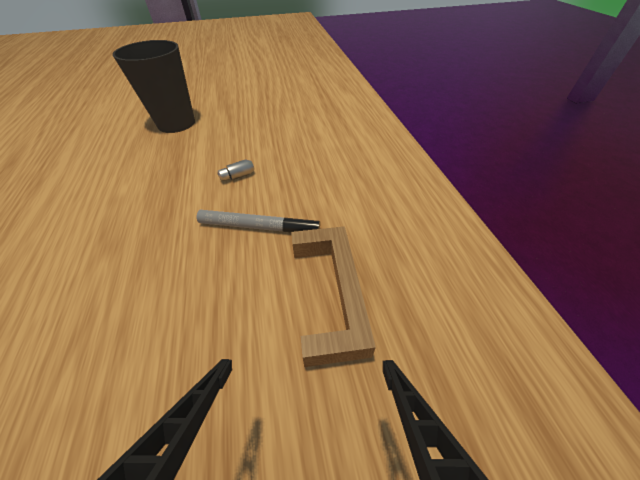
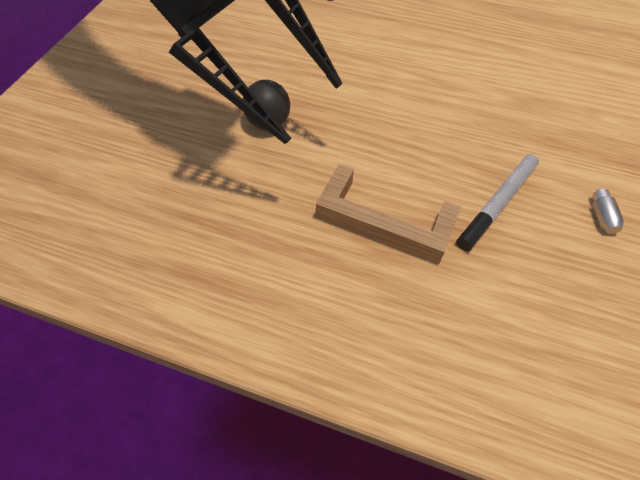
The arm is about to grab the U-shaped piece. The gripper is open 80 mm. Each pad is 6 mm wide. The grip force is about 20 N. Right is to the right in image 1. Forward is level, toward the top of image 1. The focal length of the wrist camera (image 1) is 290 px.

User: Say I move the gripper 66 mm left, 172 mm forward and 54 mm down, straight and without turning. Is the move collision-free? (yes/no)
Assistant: yes
